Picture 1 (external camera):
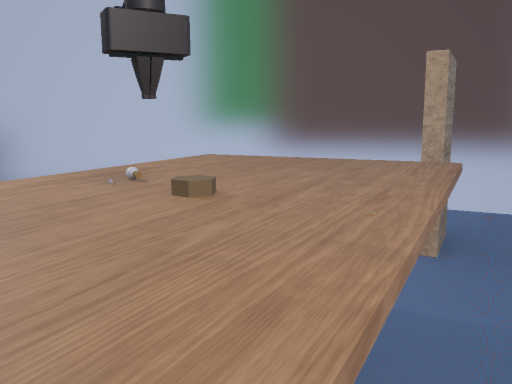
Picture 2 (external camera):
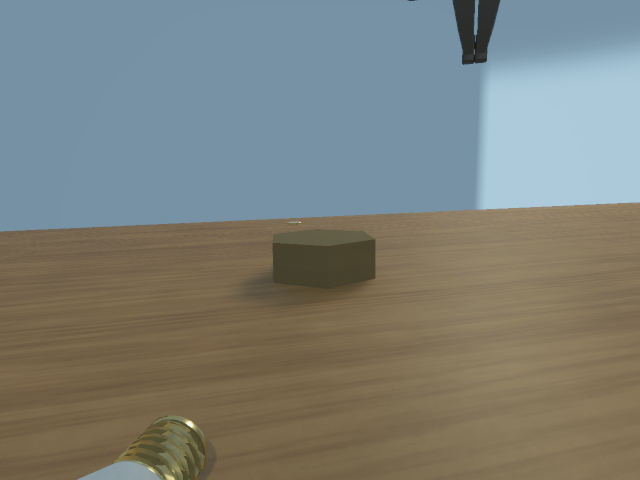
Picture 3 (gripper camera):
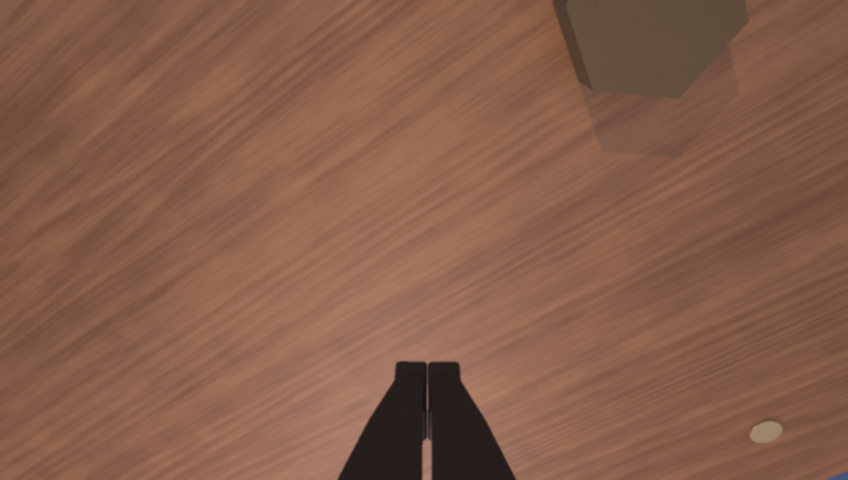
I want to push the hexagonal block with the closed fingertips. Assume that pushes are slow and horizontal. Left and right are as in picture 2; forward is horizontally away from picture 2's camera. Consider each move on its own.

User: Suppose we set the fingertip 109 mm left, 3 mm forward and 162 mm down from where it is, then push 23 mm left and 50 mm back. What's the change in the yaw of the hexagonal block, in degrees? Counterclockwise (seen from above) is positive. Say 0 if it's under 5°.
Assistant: 0

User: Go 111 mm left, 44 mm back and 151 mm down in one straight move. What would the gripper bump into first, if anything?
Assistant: The hexagonal block

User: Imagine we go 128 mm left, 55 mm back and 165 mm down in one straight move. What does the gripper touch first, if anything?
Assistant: The hexagonal block

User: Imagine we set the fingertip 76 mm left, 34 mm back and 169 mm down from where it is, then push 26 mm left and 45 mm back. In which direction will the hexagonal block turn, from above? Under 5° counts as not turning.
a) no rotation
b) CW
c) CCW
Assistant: b

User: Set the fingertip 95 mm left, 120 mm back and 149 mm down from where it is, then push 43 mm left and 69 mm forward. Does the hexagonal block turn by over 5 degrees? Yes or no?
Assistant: No

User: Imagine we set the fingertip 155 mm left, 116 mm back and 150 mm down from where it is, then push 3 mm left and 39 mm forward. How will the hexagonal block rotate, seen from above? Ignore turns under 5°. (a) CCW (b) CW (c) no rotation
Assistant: b

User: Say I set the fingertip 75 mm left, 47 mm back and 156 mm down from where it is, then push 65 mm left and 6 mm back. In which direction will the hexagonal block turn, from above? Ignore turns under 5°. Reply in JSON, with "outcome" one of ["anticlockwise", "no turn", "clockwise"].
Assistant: {"outcome": "no turn"}

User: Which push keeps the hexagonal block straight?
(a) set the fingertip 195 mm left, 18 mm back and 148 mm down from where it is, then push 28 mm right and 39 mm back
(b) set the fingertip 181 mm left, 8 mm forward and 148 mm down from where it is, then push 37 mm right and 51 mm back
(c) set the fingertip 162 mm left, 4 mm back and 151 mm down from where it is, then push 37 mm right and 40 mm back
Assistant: (b)

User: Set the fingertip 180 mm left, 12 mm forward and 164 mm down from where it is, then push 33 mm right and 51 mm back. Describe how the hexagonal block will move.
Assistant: It slides along with almost no turn.

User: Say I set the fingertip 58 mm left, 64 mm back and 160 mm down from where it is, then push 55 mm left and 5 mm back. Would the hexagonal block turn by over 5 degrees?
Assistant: Yes

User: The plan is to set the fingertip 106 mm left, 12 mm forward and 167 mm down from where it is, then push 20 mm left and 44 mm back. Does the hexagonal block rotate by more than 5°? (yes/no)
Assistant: no
